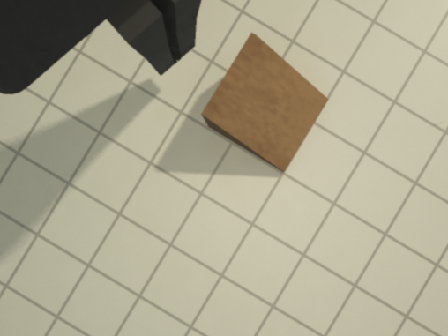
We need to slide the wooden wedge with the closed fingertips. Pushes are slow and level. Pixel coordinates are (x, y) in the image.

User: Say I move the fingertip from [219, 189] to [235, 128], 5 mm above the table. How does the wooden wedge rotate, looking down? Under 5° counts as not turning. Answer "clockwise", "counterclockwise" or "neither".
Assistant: clockwise
